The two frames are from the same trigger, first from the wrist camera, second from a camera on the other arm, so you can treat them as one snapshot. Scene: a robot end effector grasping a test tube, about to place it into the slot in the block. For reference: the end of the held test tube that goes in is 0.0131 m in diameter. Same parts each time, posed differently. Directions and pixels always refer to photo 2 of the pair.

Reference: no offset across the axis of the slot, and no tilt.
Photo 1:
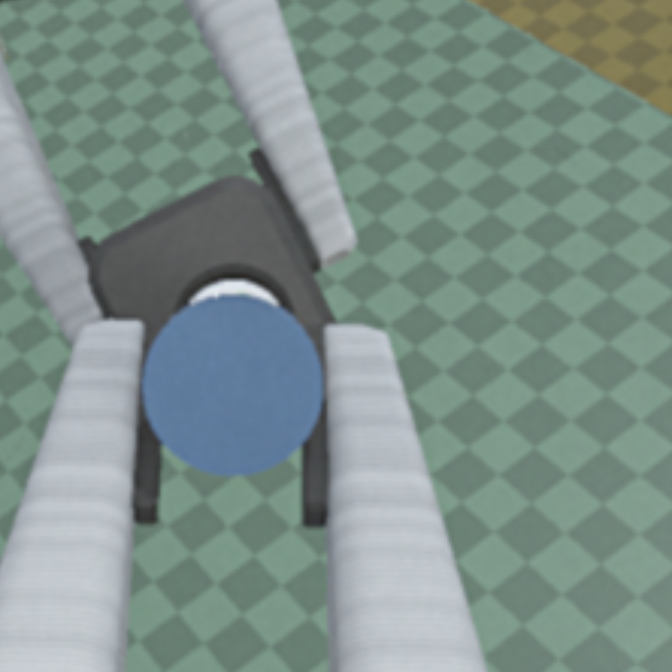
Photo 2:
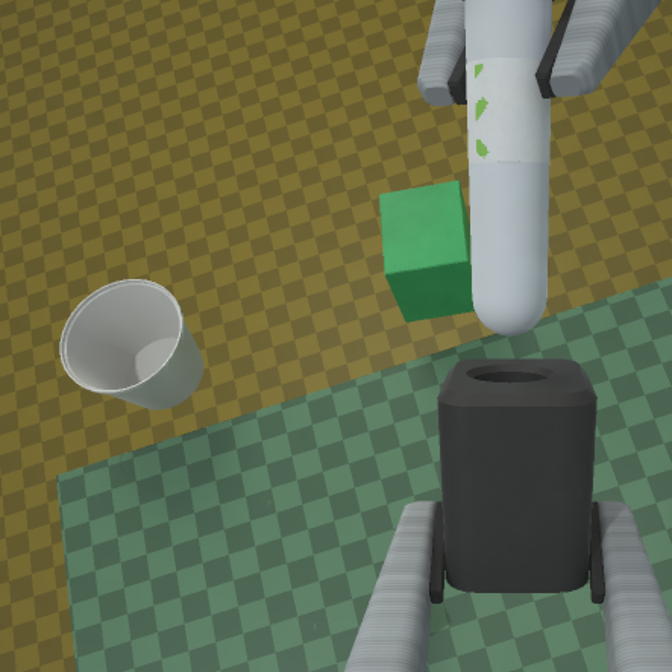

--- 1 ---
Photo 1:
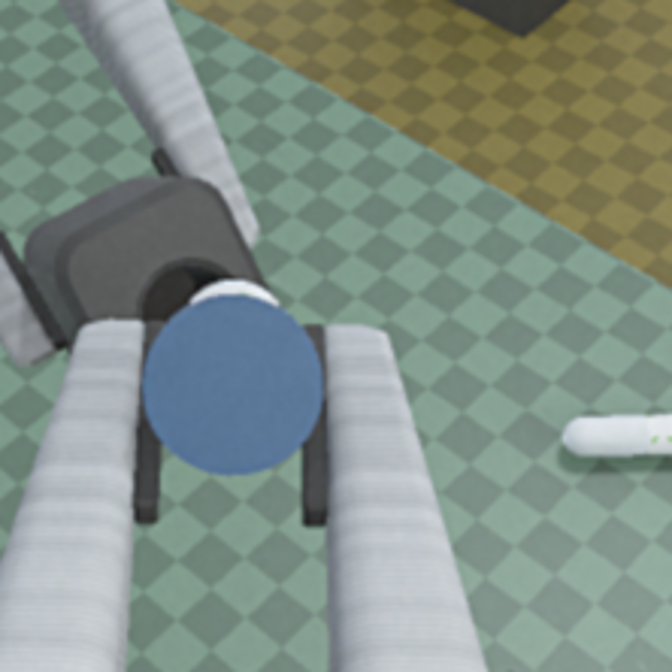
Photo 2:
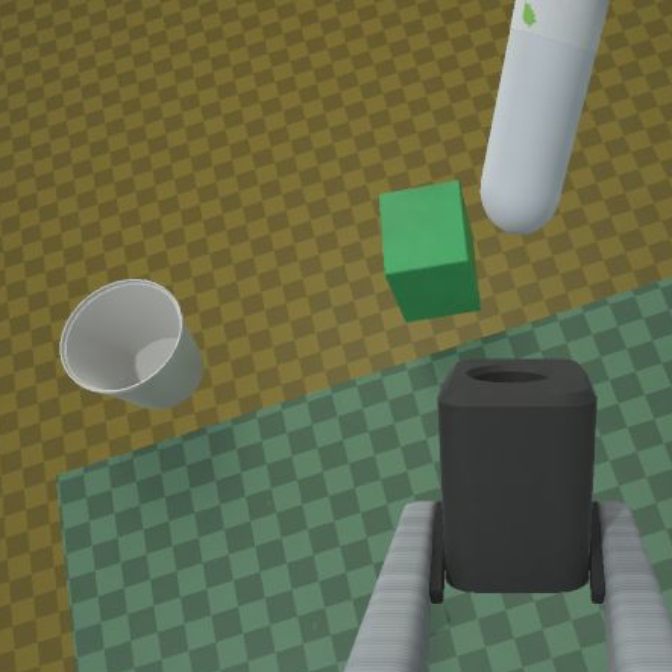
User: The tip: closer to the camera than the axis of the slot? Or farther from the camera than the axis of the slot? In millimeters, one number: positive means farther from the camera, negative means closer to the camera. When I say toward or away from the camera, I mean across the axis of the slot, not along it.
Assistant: 0
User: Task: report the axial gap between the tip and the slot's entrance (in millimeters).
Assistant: 24

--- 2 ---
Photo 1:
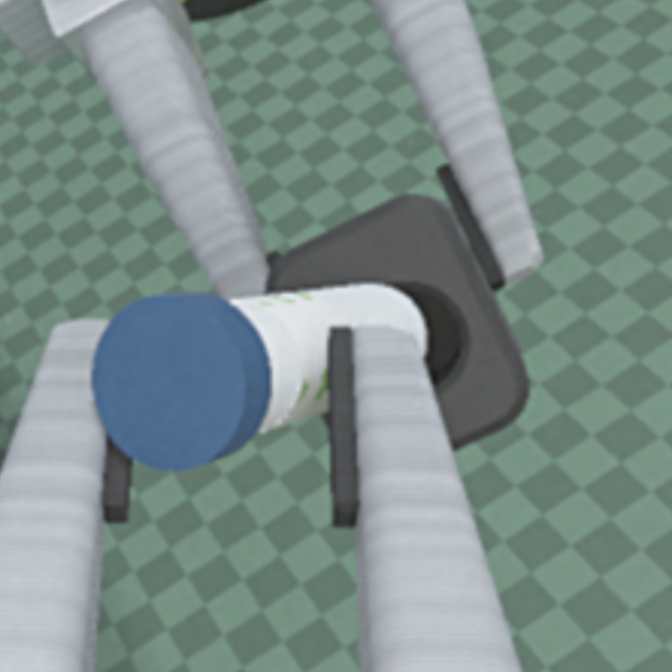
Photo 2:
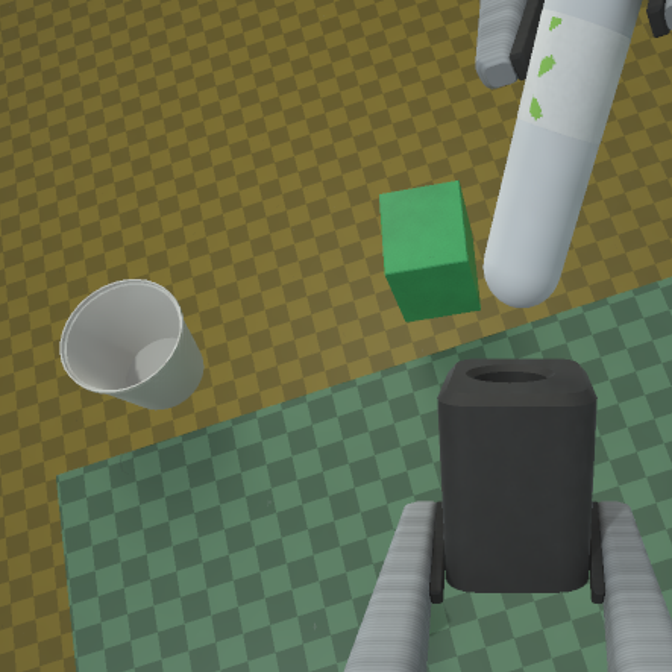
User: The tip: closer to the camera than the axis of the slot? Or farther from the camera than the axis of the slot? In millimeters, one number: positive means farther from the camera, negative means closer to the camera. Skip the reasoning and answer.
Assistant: -3
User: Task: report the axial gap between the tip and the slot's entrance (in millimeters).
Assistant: 12

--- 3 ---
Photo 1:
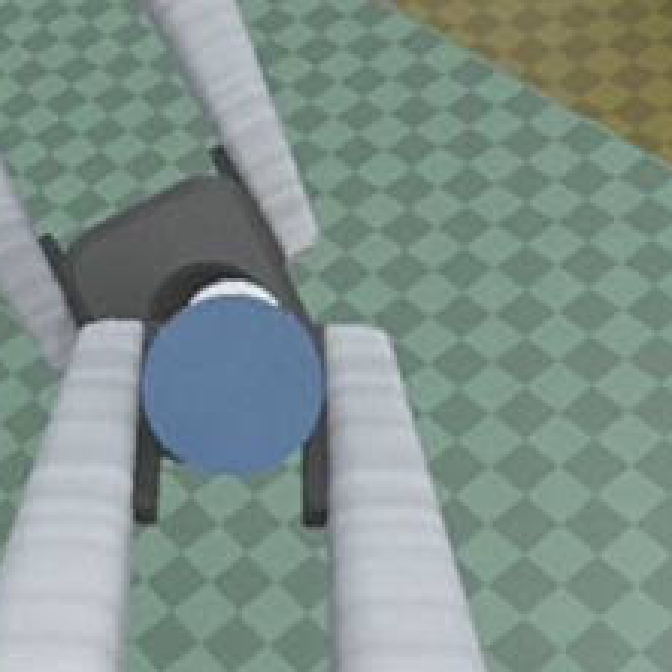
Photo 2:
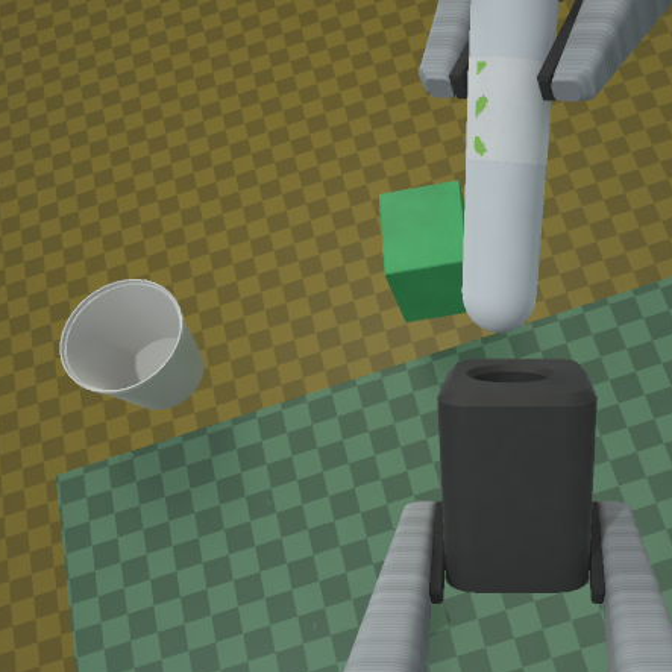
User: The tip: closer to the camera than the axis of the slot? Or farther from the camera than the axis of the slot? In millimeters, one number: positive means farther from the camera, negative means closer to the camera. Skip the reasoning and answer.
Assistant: 2
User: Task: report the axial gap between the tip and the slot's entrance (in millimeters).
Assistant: 7
